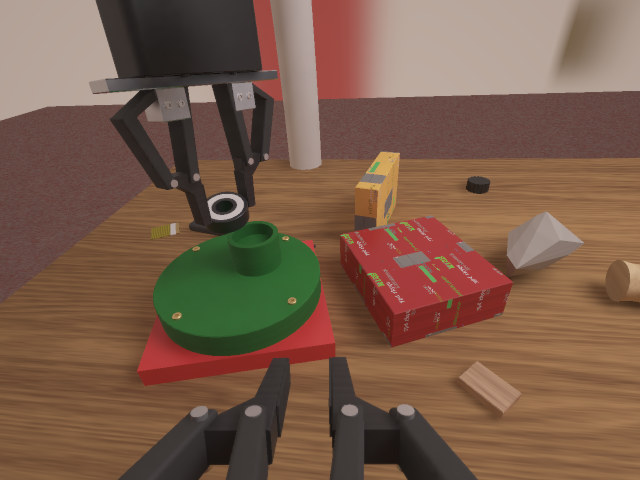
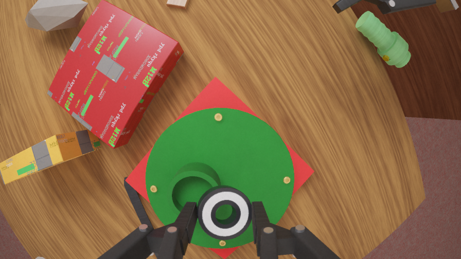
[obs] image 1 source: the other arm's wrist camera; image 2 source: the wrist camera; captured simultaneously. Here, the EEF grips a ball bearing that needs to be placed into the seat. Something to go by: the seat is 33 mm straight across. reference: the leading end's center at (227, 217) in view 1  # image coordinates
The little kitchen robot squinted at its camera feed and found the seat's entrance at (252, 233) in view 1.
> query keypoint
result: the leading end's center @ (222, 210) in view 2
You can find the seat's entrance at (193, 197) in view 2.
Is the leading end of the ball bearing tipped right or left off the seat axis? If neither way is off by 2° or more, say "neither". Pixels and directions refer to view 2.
left
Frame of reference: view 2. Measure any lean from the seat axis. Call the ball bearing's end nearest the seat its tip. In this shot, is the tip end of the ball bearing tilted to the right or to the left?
It's tilted to the left.
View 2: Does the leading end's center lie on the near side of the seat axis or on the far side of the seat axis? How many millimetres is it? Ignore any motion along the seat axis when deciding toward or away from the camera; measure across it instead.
near side, 3.6 mm
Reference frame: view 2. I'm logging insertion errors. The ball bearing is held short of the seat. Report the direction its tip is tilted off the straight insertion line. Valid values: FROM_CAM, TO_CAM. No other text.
FROM_CAM
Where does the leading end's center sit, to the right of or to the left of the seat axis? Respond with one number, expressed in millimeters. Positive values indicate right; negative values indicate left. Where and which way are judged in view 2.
20.3
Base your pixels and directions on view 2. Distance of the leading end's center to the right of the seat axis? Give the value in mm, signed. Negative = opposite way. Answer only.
20.3
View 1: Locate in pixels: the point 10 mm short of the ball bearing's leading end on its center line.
(224, 207)
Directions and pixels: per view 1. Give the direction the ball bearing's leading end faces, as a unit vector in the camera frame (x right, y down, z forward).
[-0.01, 0.67, 0.74]
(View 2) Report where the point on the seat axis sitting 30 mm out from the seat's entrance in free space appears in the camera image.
(189, 215)
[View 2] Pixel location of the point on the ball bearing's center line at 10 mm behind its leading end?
(225, 214)
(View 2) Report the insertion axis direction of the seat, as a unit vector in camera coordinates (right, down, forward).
[-0.06, -0.08, 0.99]
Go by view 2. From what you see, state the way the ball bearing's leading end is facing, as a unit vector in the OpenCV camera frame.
[-0.22, 0.13, 0.97]
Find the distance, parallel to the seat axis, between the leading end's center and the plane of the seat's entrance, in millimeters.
25.3 mm
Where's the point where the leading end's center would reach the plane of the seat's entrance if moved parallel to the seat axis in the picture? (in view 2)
(221, 195)
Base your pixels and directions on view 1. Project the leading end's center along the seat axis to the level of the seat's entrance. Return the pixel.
(233, 245)
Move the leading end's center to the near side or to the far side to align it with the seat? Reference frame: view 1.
far side
